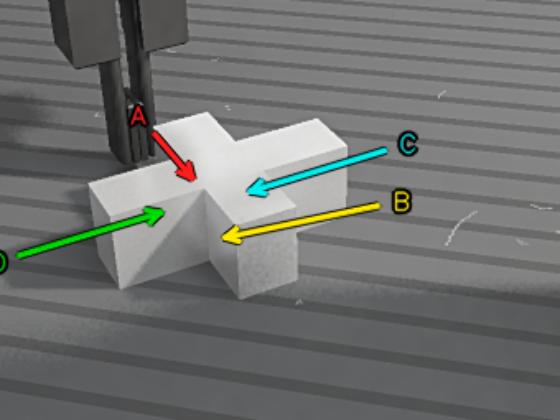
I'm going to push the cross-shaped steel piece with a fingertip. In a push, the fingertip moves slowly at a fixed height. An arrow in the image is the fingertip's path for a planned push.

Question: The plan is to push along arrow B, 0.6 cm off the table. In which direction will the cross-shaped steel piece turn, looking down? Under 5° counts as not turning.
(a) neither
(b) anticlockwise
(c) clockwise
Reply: c

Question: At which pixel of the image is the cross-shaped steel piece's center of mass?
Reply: (222, 200)

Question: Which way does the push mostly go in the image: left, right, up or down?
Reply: left

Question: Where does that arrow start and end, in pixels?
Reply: From (377, 205) to (225, 237)
